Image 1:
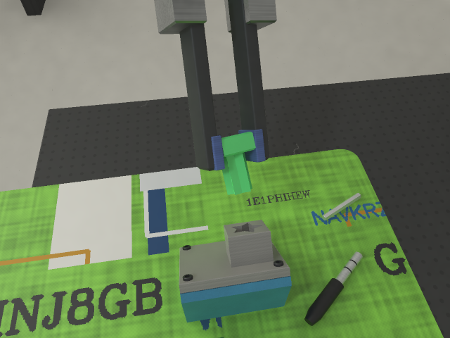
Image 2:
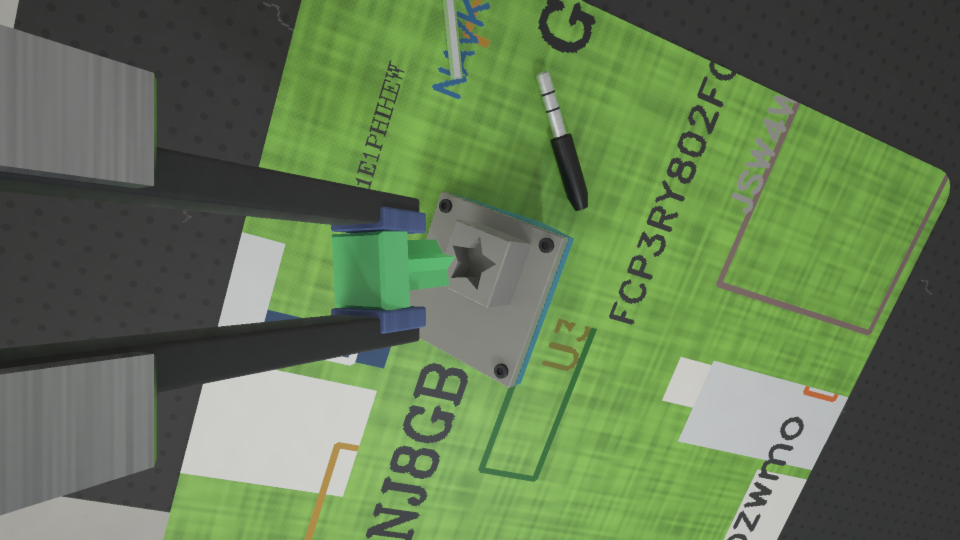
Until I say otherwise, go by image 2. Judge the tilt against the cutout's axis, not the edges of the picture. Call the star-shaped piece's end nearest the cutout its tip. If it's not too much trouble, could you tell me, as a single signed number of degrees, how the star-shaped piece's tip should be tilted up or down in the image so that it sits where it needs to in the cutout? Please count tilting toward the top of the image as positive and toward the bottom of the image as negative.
-4°

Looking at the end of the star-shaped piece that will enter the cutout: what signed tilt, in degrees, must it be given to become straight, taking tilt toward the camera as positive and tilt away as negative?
-7°

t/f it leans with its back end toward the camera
false

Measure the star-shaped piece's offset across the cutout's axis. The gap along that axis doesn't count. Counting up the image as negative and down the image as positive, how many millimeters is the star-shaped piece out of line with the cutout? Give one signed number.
+1 mm

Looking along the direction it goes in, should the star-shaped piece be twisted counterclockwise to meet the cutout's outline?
No.

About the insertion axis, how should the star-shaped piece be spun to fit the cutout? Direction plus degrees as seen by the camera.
CW 21°
